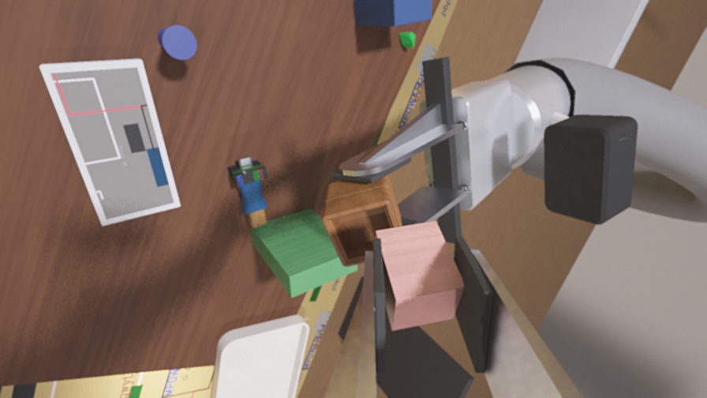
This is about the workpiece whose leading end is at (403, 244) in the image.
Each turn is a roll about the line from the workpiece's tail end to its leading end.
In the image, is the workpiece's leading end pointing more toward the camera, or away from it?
Away
